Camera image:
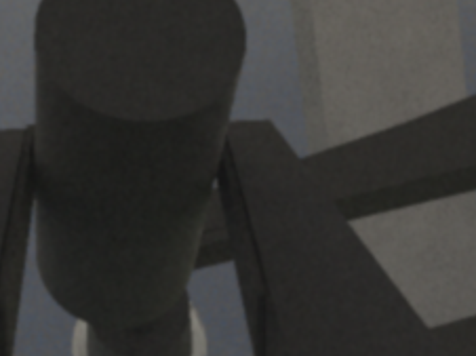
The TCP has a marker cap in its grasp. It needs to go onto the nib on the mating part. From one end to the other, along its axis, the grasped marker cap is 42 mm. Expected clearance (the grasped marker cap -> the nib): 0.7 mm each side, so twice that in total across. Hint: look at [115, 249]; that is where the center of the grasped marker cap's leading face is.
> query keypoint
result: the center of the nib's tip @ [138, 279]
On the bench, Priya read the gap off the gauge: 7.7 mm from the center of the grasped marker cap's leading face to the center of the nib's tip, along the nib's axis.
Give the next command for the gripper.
Swing the marker cap's back end 4° to the left, pivoting on its leading end. Move the marker cap 2.6 mm to the right. Then slide it straight on.
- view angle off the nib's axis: 24°
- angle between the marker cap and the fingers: 56°
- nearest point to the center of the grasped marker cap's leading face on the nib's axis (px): [138, 250]
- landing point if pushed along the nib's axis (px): [116, 277]
